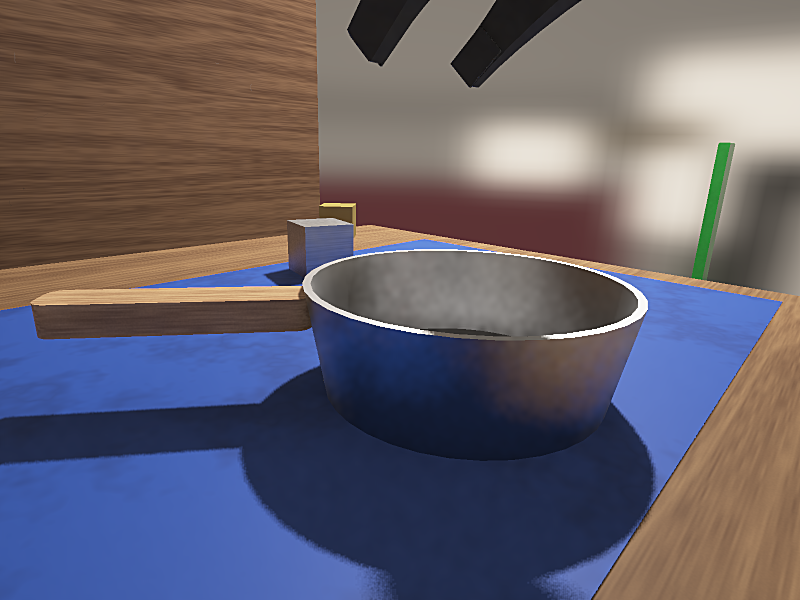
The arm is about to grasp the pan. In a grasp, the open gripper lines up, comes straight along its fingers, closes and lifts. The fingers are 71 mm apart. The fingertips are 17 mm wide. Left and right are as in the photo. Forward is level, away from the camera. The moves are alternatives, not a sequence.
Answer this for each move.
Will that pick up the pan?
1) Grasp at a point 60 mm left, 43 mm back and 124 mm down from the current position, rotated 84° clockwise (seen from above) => No.
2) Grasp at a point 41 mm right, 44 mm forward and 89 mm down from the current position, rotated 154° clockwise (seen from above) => No.
